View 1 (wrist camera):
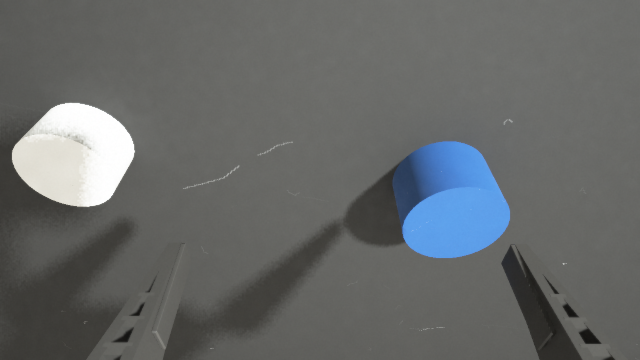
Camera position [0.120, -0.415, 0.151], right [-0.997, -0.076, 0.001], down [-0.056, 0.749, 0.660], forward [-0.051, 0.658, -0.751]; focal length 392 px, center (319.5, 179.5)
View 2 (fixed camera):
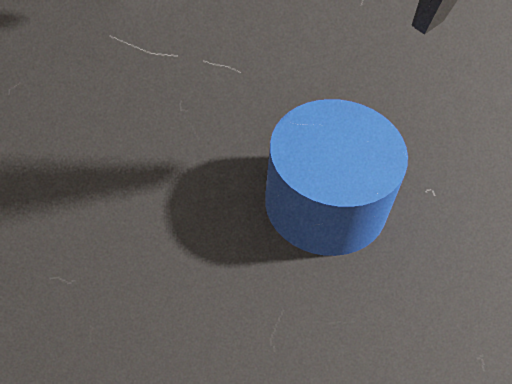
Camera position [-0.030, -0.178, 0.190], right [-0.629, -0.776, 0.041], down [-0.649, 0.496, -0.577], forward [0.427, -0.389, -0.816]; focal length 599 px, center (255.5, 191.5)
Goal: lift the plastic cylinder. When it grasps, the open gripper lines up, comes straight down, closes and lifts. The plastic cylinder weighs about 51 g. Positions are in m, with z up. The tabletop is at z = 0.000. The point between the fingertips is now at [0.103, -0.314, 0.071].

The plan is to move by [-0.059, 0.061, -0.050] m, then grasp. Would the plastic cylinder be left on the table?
Yes
